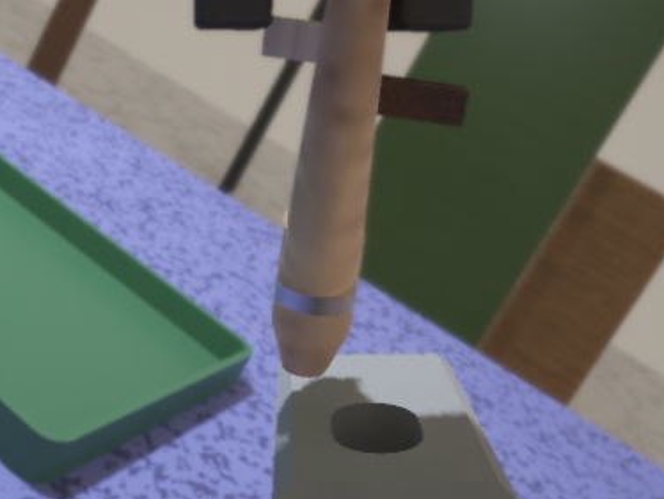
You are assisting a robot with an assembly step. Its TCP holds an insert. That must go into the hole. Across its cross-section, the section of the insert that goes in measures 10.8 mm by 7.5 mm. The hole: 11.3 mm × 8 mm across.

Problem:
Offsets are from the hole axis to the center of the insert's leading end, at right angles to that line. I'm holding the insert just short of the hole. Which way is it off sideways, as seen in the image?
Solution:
Left.
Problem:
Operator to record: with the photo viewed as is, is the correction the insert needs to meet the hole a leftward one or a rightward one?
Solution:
Rightward
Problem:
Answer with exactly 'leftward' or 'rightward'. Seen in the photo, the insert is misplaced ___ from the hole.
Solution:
leftward
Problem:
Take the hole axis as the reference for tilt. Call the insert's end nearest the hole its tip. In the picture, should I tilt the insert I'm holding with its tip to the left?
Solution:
No
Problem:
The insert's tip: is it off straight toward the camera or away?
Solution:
Away, by 6.9°.
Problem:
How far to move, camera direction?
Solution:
6.2 mm toward the camera.
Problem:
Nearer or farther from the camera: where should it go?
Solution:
nearer
